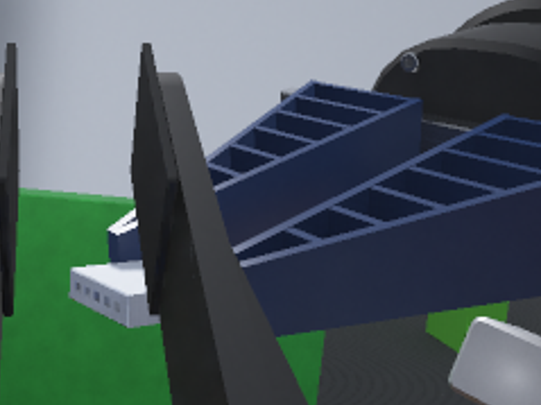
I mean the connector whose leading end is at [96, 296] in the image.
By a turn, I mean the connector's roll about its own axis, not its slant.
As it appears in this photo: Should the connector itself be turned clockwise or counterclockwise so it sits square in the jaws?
Clockwise
